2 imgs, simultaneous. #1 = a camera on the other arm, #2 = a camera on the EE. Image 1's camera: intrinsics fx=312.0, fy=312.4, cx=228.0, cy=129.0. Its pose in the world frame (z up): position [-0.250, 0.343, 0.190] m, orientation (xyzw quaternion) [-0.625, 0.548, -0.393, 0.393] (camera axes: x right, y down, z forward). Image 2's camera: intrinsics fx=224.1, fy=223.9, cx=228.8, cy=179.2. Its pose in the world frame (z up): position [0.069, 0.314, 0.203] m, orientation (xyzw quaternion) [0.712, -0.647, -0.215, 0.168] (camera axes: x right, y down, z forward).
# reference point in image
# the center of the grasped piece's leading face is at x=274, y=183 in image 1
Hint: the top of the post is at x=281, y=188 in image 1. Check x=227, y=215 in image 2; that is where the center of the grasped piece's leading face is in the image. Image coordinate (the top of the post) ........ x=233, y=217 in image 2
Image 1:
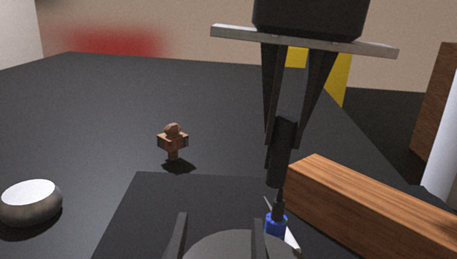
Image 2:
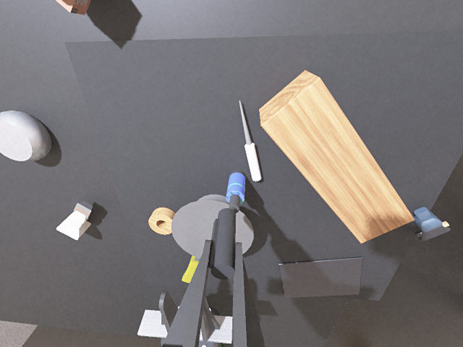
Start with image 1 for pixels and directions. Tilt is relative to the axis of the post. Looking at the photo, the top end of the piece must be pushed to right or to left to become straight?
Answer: left

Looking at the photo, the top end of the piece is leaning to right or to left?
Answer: right

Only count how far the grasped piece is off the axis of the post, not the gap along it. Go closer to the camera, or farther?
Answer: Closer.
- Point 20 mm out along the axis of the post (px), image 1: x=284, y=164
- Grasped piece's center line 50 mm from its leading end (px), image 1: x=286, y=121
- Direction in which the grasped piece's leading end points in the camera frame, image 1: [-0.11, 0.92, 0.38]
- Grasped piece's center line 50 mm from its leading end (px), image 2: x=223, y=269
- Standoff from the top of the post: 1.7 mm
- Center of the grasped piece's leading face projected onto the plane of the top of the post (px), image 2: x=227, y=213
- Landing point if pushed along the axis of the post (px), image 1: x=274, y=185

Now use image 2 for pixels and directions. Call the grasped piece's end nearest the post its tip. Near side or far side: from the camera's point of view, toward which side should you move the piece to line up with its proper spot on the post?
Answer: Far side

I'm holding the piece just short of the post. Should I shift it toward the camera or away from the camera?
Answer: I should shift it away from the camera.
